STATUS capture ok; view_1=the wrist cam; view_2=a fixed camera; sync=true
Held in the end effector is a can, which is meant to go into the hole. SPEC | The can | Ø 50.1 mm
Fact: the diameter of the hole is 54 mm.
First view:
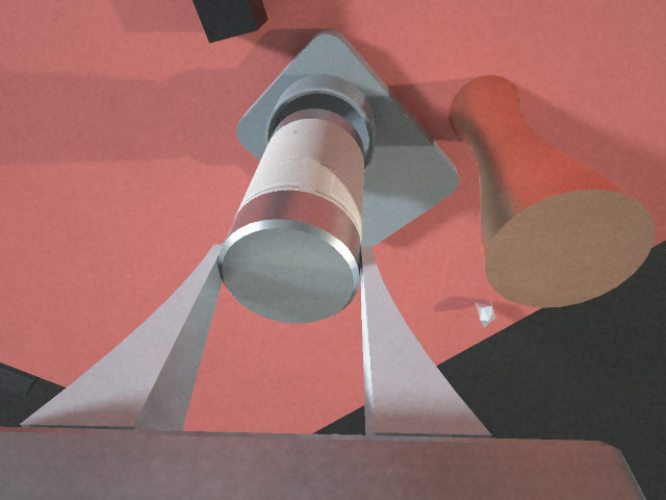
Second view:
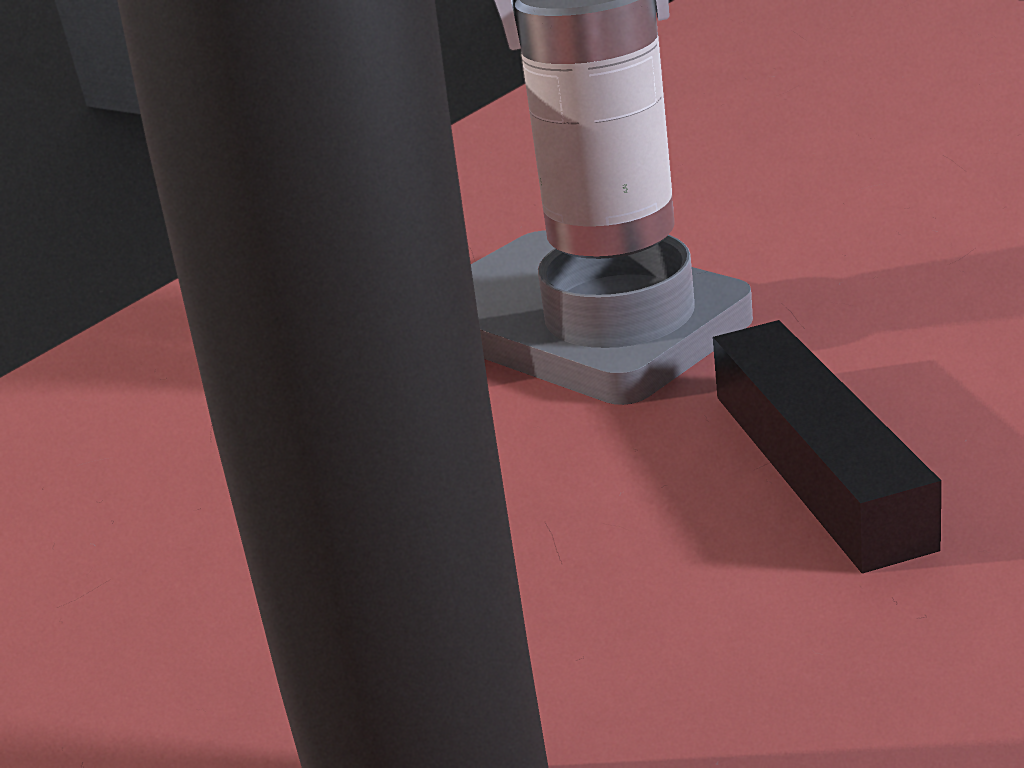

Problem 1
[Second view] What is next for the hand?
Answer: It's lined up and straight, so slide it straight in.

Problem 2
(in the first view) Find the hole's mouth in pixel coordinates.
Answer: [320, 144]

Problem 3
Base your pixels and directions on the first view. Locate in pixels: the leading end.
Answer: [317, 153]

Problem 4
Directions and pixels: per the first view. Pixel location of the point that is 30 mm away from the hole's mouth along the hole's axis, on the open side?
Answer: [313, 170]

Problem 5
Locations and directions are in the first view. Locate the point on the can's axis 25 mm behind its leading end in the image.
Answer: [311, 177]

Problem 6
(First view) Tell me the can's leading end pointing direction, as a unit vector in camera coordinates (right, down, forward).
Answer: [0.08, -0.65, 0.76]

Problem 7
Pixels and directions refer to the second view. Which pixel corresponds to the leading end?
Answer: [610, 233]

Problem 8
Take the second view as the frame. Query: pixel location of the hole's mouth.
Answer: [613, 261]

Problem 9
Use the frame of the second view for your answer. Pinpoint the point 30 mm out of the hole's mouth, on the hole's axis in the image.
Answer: [605, 190]

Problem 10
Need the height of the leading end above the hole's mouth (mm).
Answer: 12.1 mm

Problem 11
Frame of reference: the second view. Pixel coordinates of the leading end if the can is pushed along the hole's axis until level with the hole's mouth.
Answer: [614, 261]

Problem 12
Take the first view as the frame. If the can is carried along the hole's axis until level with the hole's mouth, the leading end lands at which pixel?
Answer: [319, 143]
